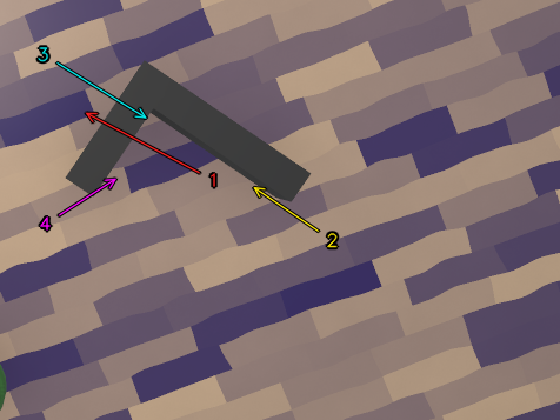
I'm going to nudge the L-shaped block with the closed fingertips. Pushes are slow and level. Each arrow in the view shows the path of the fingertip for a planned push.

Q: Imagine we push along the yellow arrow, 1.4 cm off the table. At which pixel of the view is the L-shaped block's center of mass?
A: (177, 136)

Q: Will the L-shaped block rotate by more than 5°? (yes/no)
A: no
